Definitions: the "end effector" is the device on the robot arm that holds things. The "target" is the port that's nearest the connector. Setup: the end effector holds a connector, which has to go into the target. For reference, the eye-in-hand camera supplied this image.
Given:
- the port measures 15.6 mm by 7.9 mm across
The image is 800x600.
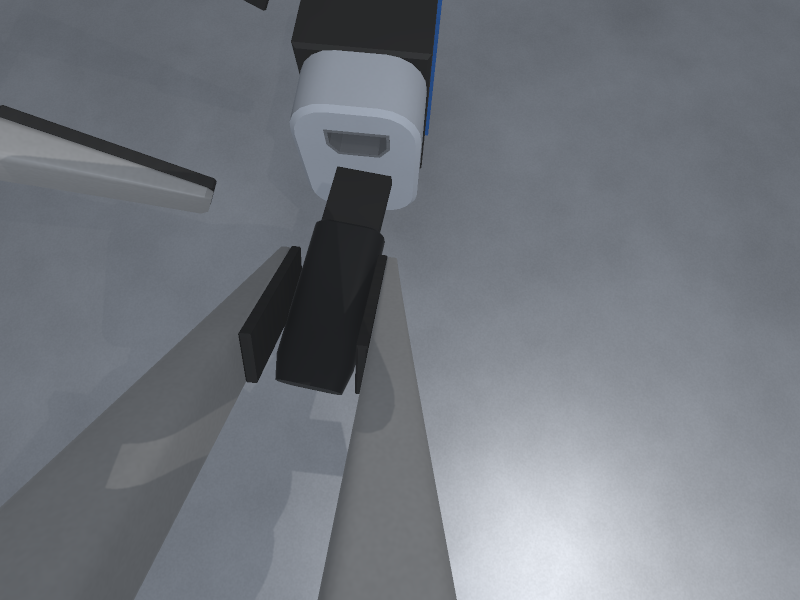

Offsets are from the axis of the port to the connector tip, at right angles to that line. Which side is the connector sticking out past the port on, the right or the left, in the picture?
right
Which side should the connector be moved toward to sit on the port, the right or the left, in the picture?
left
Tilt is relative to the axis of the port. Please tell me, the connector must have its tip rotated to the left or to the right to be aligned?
To the left.
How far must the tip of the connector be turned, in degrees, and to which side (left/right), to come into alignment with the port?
5.8 degrees, left
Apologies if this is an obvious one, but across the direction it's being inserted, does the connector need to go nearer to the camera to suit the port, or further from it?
nearer
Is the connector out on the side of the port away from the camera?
Yes
